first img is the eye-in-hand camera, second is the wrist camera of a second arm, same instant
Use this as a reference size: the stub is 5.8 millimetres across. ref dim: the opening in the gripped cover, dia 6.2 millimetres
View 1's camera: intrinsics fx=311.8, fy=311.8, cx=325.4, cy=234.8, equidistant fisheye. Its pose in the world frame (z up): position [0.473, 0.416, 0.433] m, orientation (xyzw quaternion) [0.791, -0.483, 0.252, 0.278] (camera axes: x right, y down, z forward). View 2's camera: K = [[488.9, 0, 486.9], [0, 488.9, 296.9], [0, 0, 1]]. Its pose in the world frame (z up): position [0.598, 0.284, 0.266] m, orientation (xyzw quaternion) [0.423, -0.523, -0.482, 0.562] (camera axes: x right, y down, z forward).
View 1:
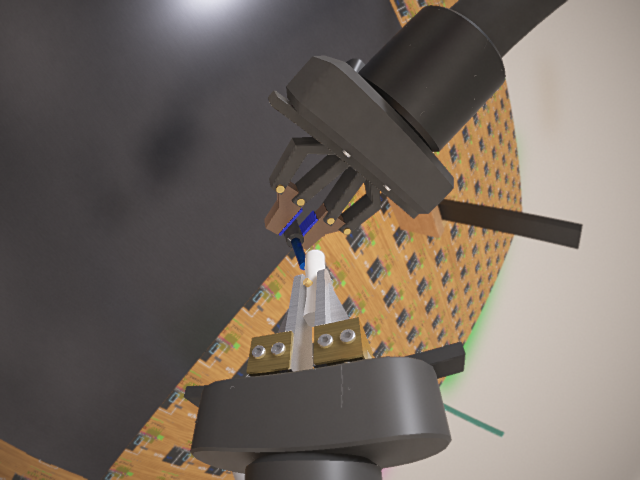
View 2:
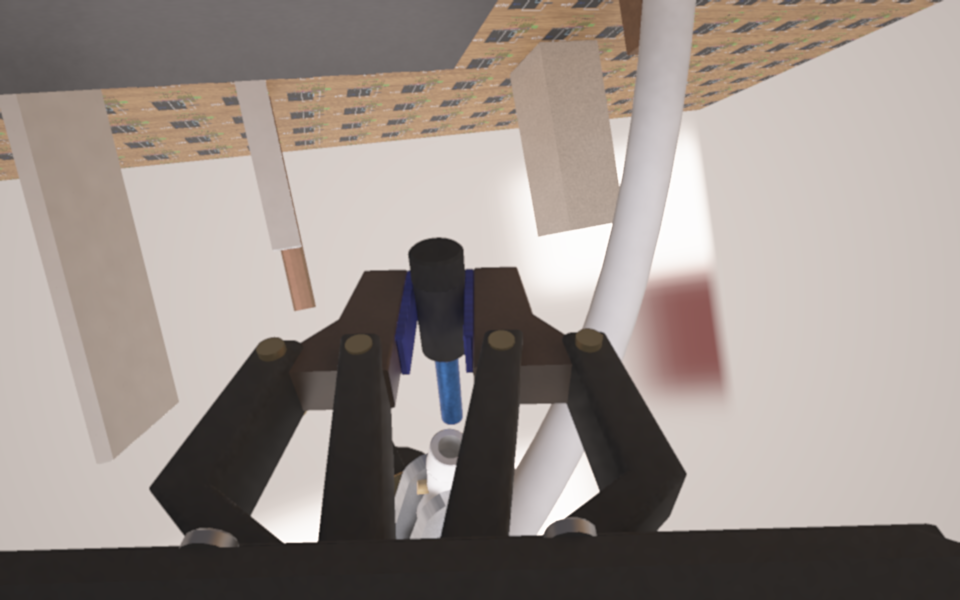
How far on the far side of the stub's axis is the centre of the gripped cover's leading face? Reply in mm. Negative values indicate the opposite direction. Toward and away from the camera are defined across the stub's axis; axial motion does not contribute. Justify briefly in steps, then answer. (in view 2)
View 2: leading end at (450, 446), stub at (452, 416)
View 1: leading end at (314, 256), stub at (304, 266)
Let g be the gap along the axis, d the offset away from view 2's camera, and s the offset to the right in view 2
s ≈ -1.2 mm
In view 2 it looks 7.2 mm out along the axis: 0.66 g - 0.75 d - 0.01 s = 7.2
In view 1 it looks -2.8 mm out along the axis: 0.68 g + 0.35 d + 0.65 s = -2.8
Solving: g = 1.4 mm, d = -8.4 mm
=> -8.4
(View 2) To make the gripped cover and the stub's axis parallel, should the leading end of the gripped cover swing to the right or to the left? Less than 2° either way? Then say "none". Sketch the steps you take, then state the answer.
Leading end at (450, 446)
20 mm back along its center line: (441, 481)
If it were straight, that would be at (455, 494)
The difference has a component of 12.7 px to the left
At about 3.69 px/mm, that's 12.7 / 3.69 = 3.4 mm
Its rear end leans asin(3.4 / 20) = 10° that way, so its leading end points to the right
=> left
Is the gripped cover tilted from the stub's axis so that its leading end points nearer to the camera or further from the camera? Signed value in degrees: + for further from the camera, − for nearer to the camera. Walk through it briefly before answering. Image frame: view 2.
Leading end at (450, 446)
20 mm back along its center line: (441, 481)
If it were straight, that would be at (455, 494)
The difference has a component of 13.3 px further from the camera
At about 3.24 px/mm, that's 13.3 / 3.24 = 4.1 mm
Its rear end leans asin(4.1 / 20) = 12° that way, so its leading end points nearer to the camera
=> -12
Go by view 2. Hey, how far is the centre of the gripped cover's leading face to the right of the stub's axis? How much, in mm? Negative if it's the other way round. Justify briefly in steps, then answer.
Leading end at (450, 446), stub at (452, 416)
Gap along the axis ≈ 1.4 mm
Pushed straight on, it lands at (449, 443)
Its miss has a component of 4.9 px to the left
Scale that way ≈ 3.99 px/mm
Offset = 4.9 / 3.99 = 1.2 mm
=> -1.2
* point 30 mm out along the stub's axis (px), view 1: (319, 306)
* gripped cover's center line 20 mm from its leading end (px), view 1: (314, 283)
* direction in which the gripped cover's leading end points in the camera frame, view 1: [-0.02, -0.59, 0.81]
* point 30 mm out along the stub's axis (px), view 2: (458, 485)
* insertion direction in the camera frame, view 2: [-0.03, -0.82, -0.57]
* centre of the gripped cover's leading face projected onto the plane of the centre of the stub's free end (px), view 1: (314, 255)
